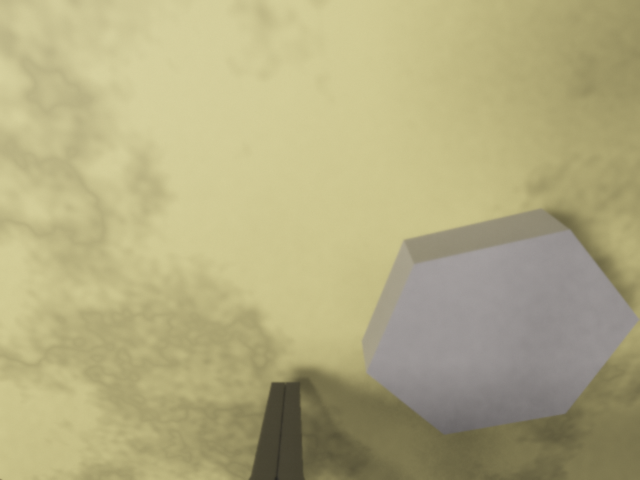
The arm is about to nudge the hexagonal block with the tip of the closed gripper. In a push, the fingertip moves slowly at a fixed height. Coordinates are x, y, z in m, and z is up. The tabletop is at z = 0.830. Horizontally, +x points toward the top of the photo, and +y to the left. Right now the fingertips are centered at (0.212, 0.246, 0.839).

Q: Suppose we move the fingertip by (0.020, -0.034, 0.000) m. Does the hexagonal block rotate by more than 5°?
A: Yes.

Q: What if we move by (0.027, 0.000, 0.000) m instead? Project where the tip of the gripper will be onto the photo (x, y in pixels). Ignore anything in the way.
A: (282, 325)
